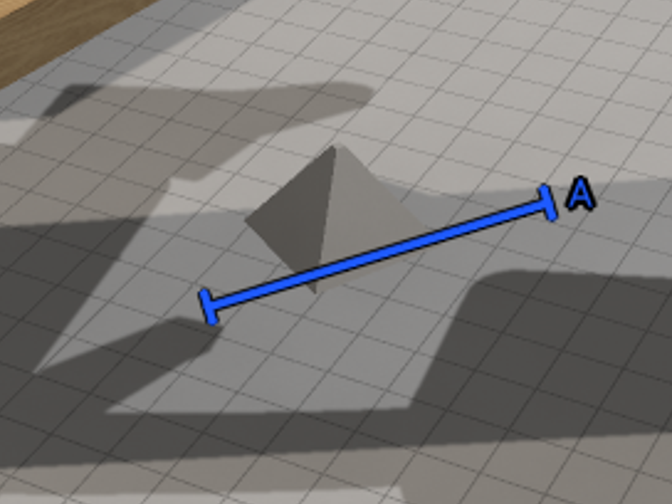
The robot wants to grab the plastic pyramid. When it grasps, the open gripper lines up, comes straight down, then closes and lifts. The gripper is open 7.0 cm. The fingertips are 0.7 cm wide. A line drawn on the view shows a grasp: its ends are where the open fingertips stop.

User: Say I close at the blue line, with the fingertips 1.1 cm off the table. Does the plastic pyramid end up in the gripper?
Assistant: No
